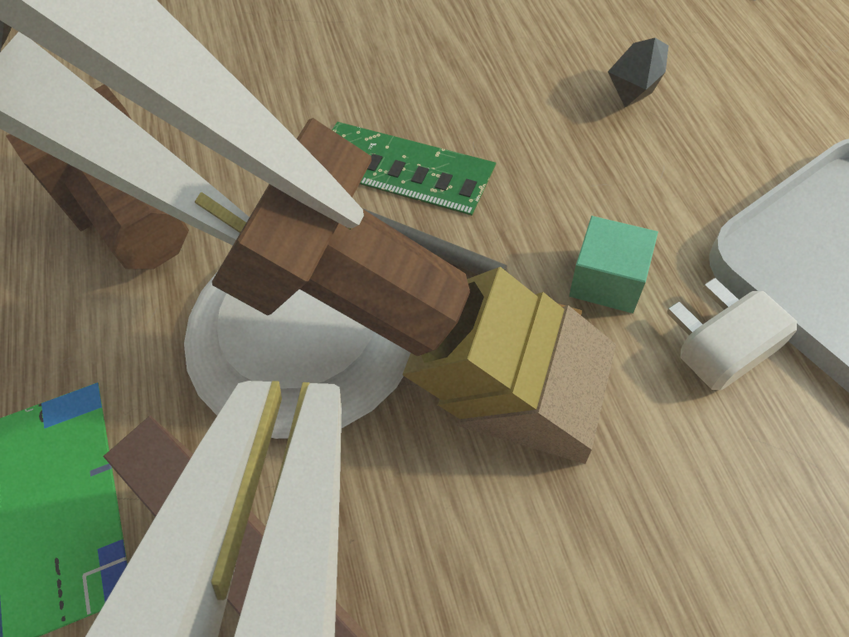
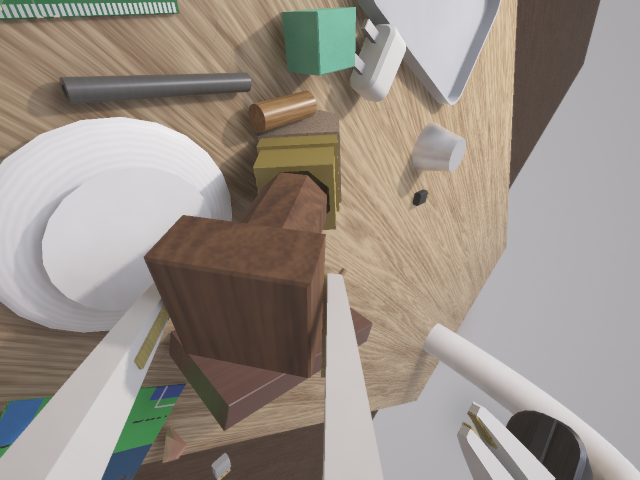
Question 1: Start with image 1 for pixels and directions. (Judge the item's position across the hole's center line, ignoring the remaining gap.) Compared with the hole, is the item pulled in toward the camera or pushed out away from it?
Pushed out
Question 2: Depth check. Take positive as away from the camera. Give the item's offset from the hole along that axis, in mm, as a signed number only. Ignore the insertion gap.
+1.2
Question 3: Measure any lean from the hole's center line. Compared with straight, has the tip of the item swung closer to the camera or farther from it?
closer
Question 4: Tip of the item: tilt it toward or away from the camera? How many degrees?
Away, 8°
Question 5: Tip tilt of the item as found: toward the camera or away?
As found, the tip is tilted 8° toward the camera.
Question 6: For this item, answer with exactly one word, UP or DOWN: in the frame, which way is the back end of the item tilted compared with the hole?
DOWN
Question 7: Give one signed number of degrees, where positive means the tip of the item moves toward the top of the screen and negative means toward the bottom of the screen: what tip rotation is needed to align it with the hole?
-4
